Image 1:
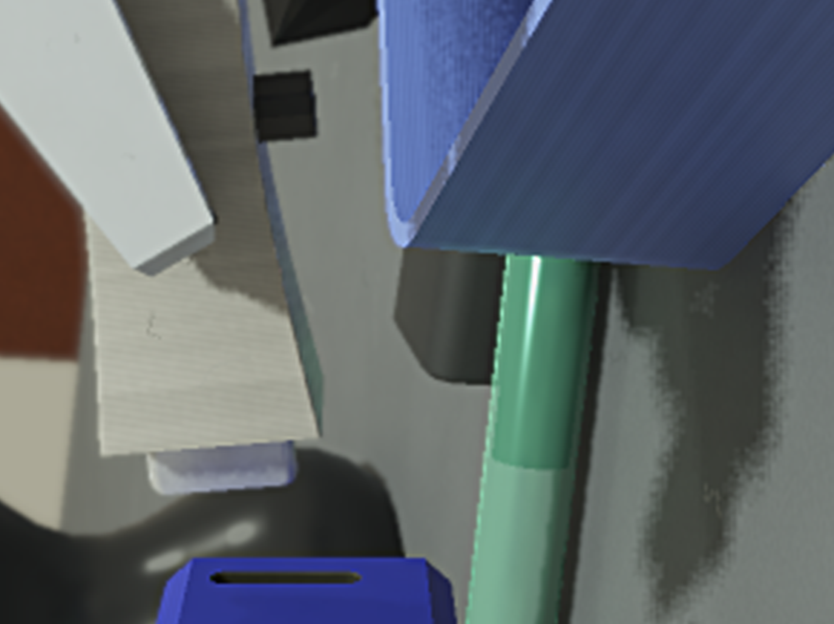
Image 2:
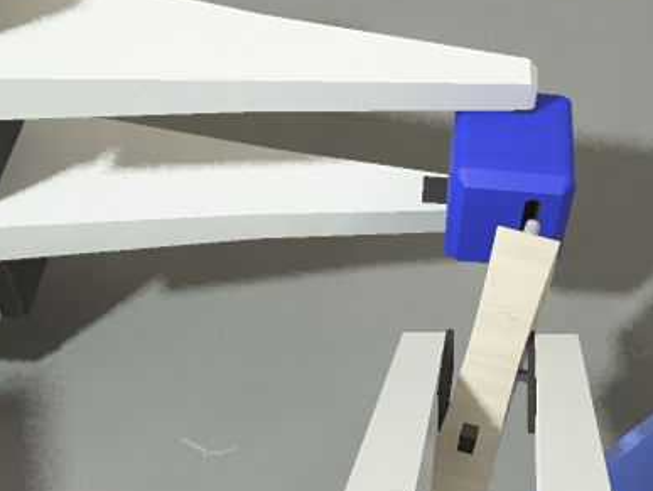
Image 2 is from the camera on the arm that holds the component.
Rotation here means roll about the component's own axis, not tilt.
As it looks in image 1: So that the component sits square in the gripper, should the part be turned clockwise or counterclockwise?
counterclockwise
